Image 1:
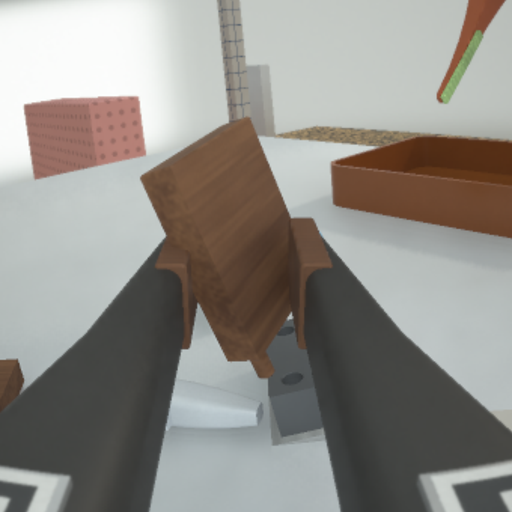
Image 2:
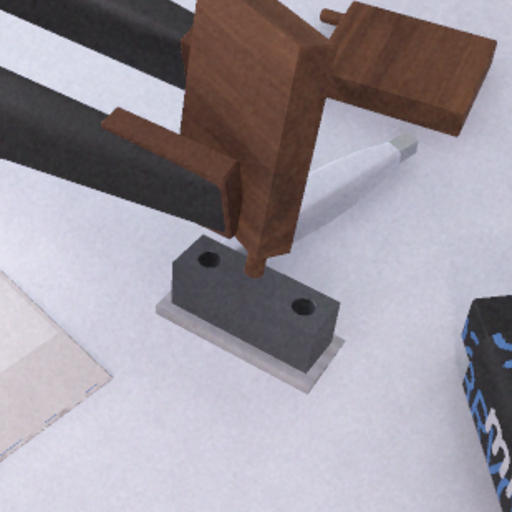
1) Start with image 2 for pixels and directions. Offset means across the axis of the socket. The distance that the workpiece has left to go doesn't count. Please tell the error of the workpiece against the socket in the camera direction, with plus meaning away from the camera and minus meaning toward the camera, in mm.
+3.3 mm

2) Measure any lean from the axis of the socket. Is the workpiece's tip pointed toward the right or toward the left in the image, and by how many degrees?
Toward the left, 4°

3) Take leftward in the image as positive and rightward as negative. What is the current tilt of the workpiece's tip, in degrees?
4°

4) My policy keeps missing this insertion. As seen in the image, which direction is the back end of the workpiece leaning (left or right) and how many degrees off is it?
Right, 4 degrees

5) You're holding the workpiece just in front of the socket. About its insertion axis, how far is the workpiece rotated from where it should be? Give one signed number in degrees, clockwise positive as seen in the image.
+28°

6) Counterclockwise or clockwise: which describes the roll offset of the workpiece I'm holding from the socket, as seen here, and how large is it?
Clockwise, 28°.

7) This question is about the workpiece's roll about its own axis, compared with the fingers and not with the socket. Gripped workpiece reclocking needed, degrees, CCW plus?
+28°

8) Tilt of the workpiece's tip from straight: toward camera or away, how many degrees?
Toward, 7°

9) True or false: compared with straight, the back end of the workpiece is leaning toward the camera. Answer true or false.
false

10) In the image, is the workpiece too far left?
Yes
